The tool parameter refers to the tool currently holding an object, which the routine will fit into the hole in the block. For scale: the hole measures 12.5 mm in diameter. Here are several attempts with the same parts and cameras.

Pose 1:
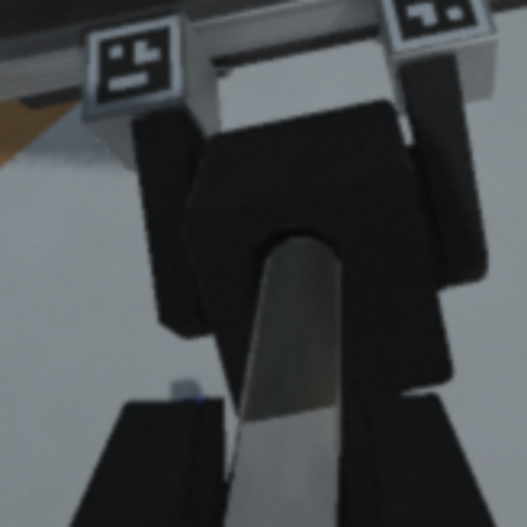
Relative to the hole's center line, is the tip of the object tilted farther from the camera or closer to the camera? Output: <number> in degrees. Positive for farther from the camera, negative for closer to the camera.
2
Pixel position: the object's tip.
(303, 268)
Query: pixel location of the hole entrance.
(296, 274)

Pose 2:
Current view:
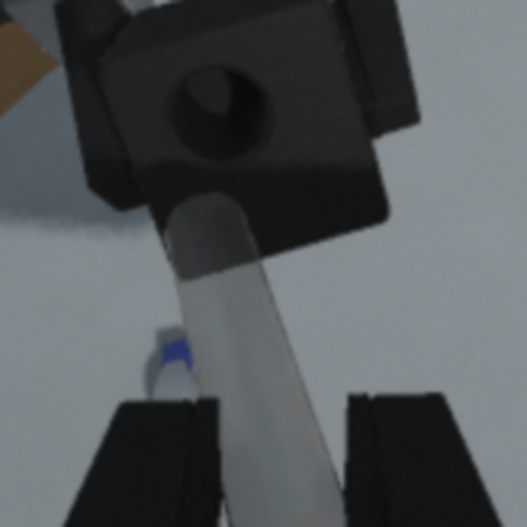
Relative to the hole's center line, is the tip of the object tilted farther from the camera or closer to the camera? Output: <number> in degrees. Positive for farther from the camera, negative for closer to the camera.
-9
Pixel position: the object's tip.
(203, 221)
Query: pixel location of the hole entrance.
(218, 118)

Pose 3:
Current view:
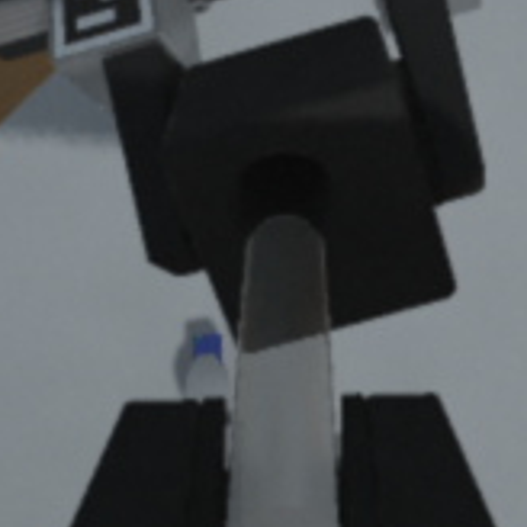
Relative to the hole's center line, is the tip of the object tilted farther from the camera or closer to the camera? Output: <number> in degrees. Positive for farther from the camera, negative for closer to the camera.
0
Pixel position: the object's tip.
(285, 245)
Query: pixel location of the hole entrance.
(285, 200)

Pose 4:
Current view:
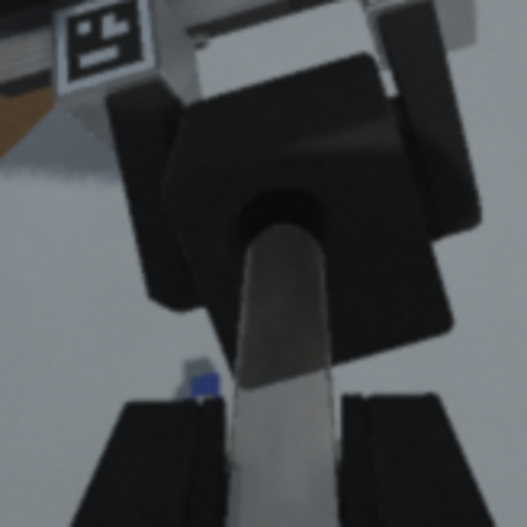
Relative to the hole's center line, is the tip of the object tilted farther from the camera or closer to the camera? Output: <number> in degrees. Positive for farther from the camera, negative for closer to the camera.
0
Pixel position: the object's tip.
(284, 255)
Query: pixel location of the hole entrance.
(284, 236)

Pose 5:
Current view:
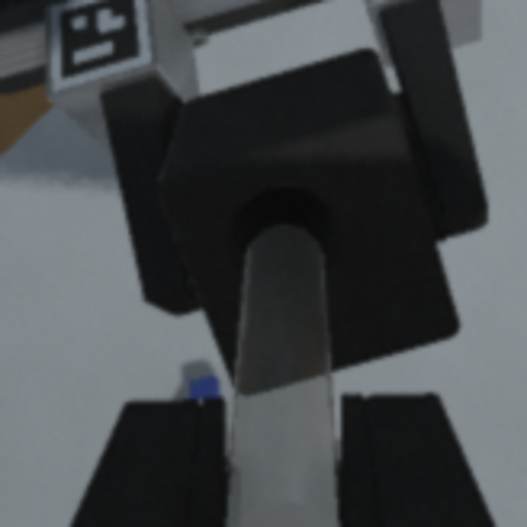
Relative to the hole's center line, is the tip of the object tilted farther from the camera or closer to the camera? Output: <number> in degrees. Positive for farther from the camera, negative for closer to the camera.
0
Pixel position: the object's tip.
(284, 255)
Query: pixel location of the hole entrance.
(284, 236)

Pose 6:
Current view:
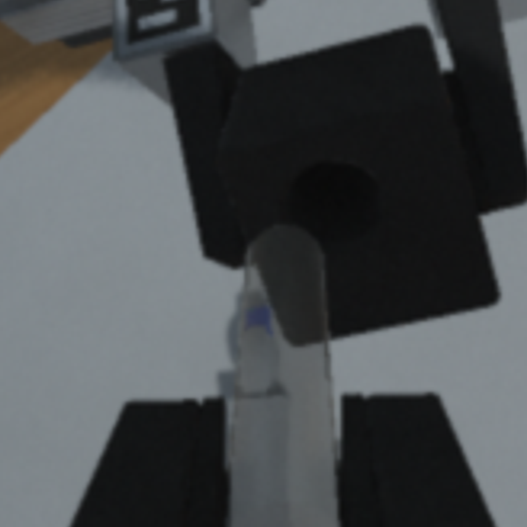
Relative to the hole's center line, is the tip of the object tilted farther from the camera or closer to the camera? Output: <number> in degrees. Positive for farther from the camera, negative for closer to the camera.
5
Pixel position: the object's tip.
(284, 255)
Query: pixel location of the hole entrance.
(334, 207)

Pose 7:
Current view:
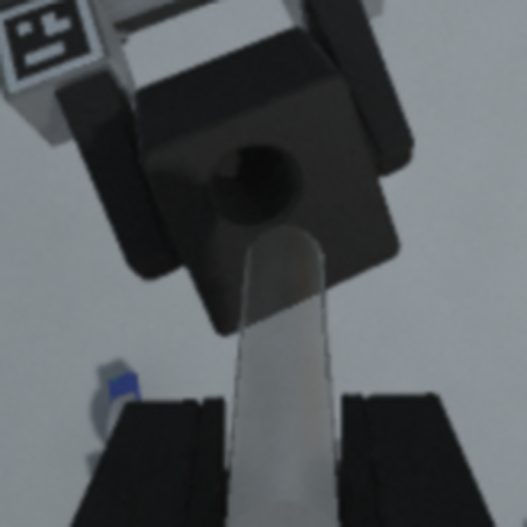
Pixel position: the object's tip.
(284, 255)
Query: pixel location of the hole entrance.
(254, 189)

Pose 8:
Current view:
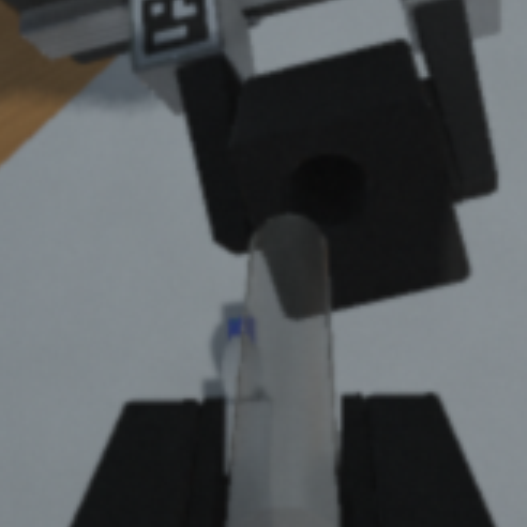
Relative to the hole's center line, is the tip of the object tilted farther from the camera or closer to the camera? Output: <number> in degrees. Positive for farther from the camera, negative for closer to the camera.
0
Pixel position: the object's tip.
(288, 244)
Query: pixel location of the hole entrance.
(329, 193)
